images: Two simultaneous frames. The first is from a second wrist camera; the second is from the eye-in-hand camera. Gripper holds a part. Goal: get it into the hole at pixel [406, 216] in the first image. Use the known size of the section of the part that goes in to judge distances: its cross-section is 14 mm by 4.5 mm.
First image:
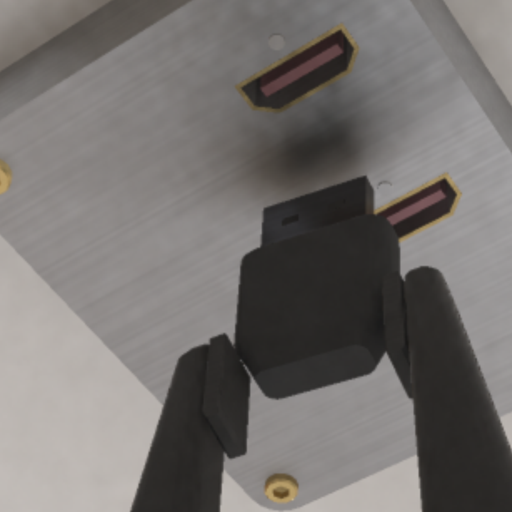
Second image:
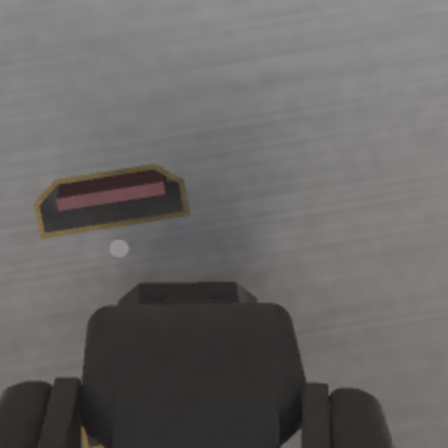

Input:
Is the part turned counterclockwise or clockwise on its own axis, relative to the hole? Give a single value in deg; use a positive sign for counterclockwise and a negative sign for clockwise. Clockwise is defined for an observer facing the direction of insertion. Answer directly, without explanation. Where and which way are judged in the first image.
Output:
-9.9

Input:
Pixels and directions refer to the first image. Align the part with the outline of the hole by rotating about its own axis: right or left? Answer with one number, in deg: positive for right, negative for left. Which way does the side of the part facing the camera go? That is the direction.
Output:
-9.9

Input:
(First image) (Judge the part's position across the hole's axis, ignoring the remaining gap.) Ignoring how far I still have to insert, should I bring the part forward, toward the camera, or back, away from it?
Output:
I should bring it back.

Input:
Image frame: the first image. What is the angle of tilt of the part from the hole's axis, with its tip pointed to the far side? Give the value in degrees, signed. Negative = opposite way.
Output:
-5.3

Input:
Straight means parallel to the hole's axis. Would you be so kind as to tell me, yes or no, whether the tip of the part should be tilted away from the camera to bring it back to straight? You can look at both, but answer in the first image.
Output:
Yes

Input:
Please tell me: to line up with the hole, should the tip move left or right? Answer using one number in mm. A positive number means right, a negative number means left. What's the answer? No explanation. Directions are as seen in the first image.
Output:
+10.9

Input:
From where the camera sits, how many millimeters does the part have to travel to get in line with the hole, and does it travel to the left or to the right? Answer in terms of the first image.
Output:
10.9 mm, to the right

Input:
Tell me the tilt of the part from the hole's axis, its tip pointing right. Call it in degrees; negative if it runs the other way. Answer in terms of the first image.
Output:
+0.9

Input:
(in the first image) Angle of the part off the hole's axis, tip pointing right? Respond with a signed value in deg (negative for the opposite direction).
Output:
+0.9
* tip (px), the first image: (321,203)
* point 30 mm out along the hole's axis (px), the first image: (414,366)
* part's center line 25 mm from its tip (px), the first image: (316,343)
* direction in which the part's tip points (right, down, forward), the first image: [0.04, -0.73, 0.68]
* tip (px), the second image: (187,302)
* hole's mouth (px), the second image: (110,199)
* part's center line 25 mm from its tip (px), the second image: (194,408)
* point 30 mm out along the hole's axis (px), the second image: (85,333)
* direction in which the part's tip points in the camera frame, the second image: [-0.07, -0.15, 0.99]
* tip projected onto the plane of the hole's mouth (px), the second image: (188,282)
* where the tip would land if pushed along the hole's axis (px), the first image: (321,182)
